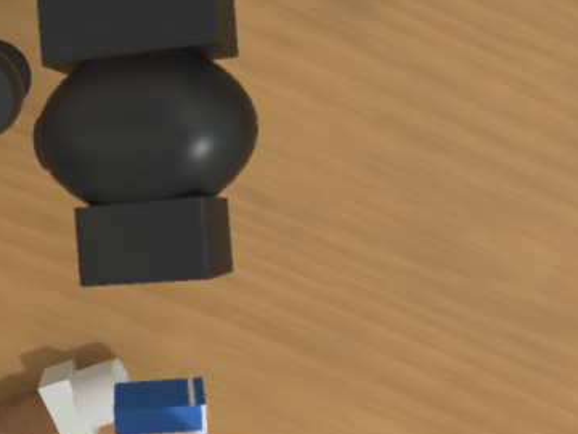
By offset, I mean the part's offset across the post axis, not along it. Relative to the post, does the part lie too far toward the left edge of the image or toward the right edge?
It lies too far toward the right edge.
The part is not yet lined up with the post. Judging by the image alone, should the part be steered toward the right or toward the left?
Toward the left
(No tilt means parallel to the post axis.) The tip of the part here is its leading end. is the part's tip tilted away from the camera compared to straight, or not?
no
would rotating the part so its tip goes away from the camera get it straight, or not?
yes
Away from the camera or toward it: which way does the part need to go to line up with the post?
toward
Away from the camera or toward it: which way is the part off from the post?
away
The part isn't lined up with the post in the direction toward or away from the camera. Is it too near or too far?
Too far
